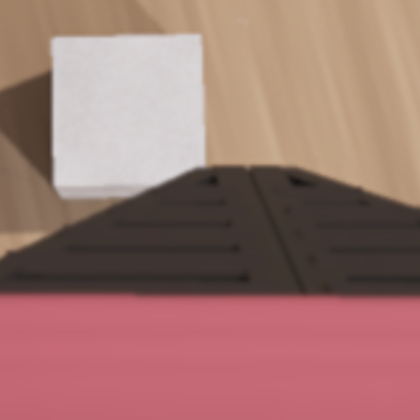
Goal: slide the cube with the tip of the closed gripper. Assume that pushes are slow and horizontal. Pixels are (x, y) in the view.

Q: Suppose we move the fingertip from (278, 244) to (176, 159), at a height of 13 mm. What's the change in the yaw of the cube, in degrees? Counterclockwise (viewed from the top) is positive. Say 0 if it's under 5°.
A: 0
